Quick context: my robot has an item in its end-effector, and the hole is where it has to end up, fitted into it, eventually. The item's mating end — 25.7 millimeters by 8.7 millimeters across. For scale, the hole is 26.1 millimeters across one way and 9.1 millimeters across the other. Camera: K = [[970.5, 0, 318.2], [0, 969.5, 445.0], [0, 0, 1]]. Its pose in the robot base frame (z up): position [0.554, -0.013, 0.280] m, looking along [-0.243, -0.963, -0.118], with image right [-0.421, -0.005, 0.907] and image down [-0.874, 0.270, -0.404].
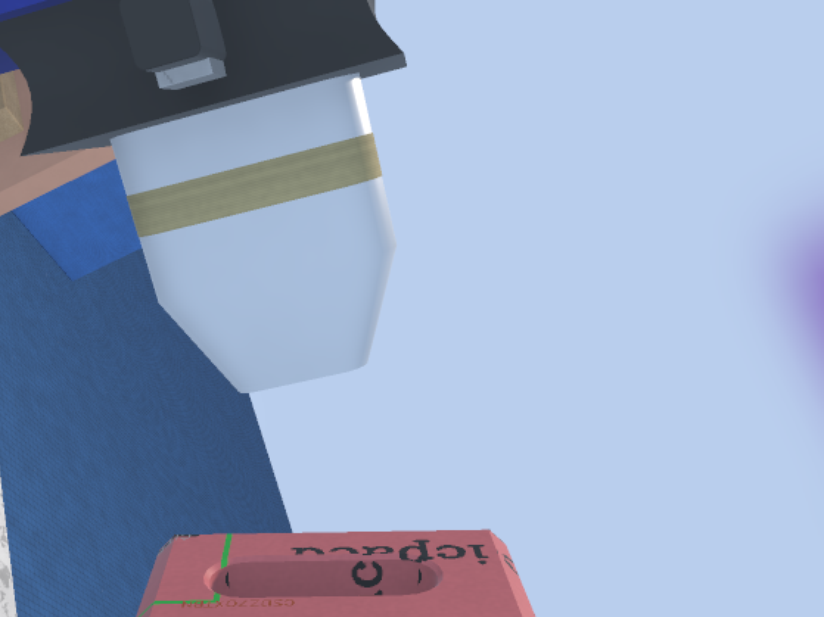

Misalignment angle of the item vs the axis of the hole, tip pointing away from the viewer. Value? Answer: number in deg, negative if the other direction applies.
-3
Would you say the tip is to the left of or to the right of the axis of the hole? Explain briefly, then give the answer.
Tip at (302, 376), hole at (323, 574)
Gap along the axis ≈ 22.9 mm
Pushed straight in, it lands at (307, 566)
Its miss has a component of 15.7 px to the left
Scale that way ≈ 8.73 px/mm
Offset = 15.7 / 8.73 = 1.8 mm
Answer: Left
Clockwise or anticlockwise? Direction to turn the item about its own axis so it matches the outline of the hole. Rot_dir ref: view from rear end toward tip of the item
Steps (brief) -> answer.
Across its tip, its midline runs from (239, 390) to (367, 362)
Matched to the hole, that would run from (238, 391) to (367, 360)
So it's rolled about 5° clockwise
Answer: Anticlockwise
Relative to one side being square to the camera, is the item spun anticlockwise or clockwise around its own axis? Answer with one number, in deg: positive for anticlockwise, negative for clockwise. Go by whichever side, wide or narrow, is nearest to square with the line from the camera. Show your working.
Across its tip, its midline runs from (239, 390) to (367, 362)
Square to the camera, that would run from (238, 392) to (367, 359)
So it's rolled about 10° clockwise
Answer: -10
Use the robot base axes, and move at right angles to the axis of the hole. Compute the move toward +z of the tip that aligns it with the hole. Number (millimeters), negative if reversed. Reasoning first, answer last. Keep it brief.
Move to the right ≈ 1.8 mm, along [-0.40, -0.02, 0.92]
Move away from the viewer ≈ -2.0 mm, along [0.08, -1.00, 0.02]
z: 1.8 × 0.92 + -2.0 × 0.02 = 1.6 mm
Answer: 1.6
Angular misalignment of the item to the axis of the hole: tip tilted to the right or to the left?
Right
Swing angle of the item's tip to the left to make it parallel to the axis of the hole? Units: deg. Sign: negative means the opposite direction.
13
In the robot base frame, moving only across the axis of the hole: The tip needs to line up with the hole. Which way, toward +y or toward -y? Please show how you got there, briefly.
Move to the right ≈ 1.8 mm, along [-0.40, -0.02, 0.92]
Move away from the viewer ≈ -2.0 mm, along [0.08, -1.00, 0.02]
y: 1.8 × -0.02 + -2.0 × -1.0 = 2.0 mm
Answer: +y
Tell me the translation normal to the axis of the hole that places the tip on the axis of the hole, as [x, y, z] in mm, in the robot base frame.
[-0.9, 1.9, 1.6]
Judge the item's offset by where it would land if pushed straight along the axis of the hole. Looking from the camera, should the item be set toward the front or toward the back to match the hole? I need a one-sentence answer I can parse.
It should be set toward the front.
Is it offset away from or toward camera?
Away
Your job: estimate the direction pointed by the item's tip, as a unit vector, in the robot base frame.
[-0.98, -0.03, -0.19]
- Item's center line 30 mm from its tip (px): (227, 87)
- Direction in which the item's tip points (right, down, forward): [0.24, 0.93, 0.29]
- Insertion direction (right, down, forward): [0.02, 0.94, 0.34]
